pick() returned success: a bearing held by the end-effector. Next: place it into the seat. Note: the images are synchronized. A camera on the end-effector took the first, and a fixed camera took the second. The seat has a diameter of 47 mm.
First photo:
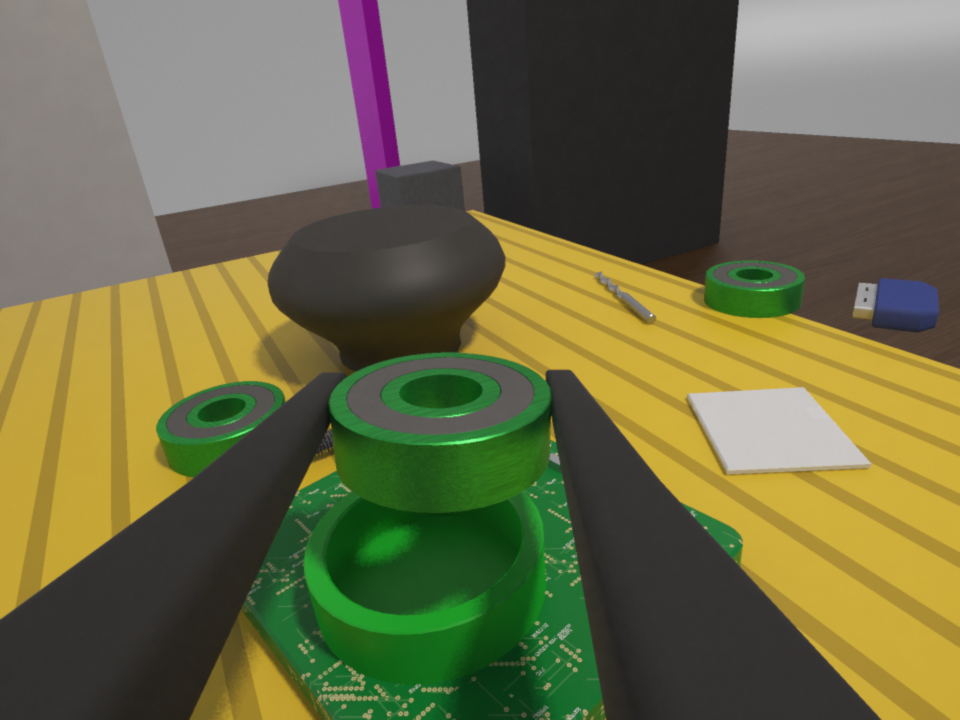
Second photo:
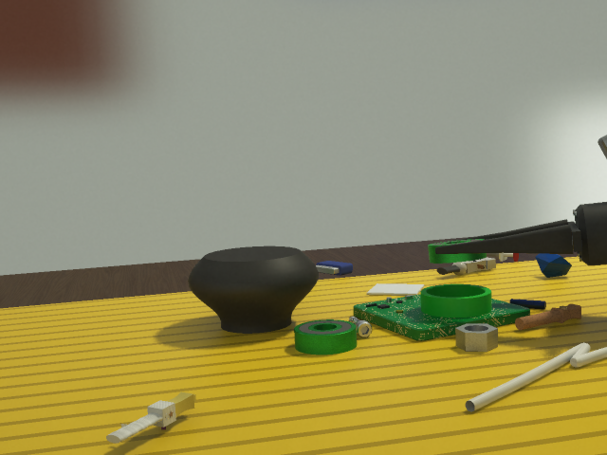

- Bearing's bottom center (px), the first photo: (443, 450)
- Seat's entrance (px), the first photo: (424, 533)
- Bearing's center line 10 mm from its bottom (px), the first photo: (441, 409)
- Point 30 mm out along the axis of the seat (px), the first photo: (406, 427)
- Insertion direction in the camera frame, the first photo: [0.09, 0.89, 0.44]
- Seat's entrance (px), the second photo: (455, 290)
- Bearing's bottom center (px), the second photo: (458, 259)
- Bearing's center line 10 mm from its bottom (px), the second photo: (456, 247)
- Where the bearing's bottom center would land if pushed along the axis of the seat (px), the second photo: (458, 288)
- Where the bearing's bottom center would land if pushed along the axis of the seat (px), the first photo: (455, 537)
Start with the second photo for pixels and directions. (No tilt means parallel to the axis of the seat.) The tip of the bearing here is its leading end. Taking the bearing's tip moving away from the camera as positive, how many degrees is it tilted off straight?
-5°
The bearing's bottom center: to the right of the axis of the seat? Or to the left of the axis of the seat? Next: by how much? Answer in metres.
Right, 0.0026 m
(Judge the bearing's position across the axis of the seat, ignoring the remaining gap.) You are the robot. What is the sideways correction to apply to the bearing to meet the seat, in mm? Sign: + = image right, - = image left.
-2.6 mm
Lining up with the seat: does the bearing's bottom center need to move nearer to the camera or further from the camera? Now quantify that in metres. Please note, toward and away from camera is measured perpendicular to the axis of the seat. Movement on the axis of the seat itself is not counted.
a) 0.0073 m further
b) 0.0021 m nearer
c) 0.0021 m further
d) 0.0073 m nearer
d
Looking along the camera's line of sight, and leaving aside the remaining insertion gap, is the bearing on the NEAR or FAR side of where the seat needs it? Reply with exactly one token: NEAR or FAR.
FAR
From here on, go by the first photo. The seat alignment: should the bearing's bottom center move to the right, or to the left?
Left
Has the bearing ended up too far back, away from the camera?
No
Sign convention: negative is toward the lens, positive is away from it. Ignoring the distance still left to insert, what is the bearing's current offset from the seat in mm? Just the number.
-3.0
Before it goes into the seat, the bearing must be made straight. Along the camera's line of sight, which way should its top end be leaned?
Toward the camera
